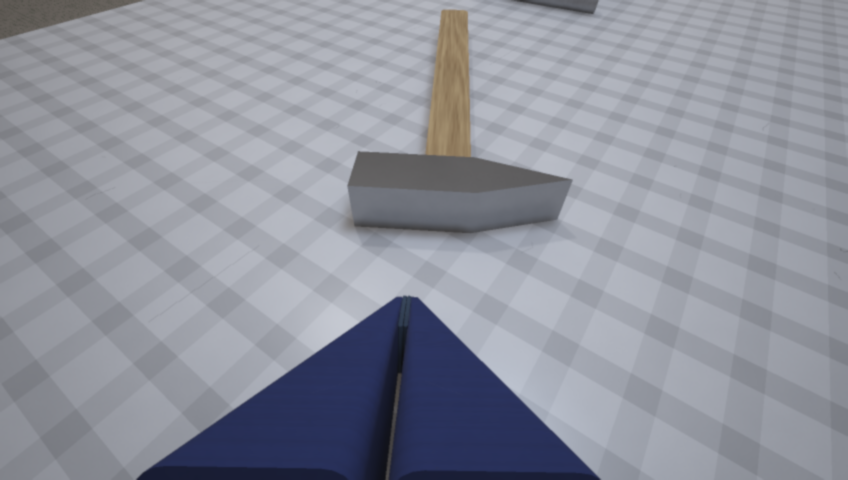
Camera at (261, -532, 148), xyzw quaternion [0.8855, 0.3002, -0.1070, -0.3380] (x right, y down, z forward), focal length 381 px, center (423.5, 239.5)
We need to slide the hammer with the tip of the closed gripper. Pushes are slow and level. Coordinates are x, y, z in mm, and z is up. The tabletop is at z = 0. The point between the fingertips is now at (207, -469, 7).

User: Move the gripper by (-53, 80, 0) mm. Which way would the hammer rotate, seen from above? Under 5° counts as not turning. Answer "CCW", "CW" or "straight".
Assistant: CW
